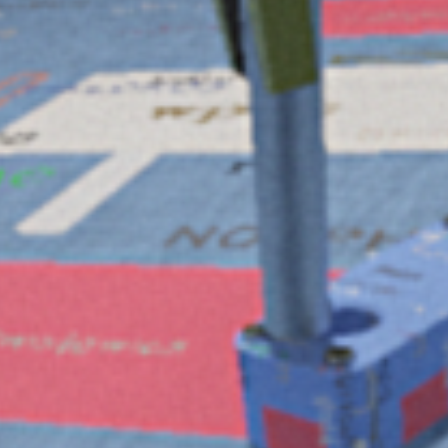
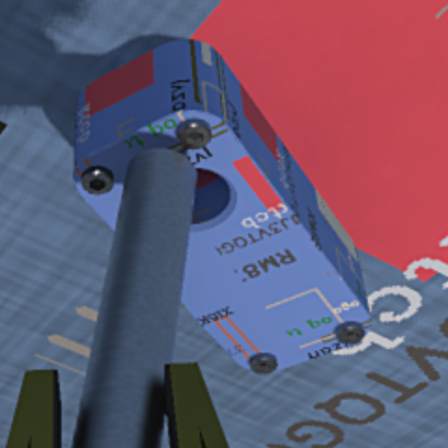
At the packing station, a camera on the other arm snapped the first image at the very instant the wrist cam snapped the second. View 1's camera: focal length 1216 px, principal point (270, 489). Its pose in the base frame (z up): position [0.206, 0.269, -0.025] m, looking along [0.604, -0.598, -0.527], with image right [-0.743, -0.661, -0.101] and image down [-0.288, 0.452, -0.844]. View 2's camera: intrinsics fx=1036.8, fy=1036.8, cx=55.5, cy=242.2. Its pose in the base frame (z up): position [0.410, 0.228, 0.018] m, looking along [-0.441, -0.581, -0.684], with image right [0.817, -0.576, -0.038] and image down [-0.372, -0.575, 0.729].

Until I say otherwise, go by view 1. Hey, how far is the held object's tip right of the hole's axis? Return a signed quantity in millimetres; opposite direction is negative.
-8.5

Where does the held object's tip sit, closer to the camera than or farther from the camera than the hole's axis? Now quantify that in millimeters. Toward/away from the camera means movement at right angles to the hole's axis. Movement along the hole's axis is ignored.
closer, 8.5 mm

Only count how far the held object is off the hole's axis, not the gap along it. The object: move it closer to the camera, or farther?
Farther

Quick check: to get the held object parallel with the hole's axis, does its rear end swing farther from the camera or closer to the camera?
farther

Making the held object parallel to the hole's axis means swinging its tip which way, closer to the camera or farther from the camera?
closer
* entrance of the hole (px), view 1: (341, 318)
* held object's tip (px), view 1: (297, 322)
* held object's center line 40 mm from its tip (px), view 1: (287, 116)
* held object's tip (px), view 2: (161, 174)
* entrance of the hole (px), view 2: (191, 200)
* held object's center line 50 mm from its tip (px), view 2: (123, 407)
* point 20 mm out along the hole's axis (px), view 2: (196, 281)
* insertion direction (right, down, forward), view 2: [0.04, -0.73, 0.68]
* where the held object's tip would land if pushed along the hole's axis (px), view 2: (161, 159)
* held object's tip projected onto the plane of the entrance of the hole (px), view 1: (299, 340)

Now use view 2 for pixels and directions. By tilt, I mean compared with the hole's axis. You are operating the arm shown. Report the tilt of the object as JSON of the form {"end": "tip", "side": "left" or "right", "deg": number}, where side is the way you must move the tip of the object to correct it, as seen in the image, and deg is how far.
{"end": "tip", "side": "left", "deg": 8}
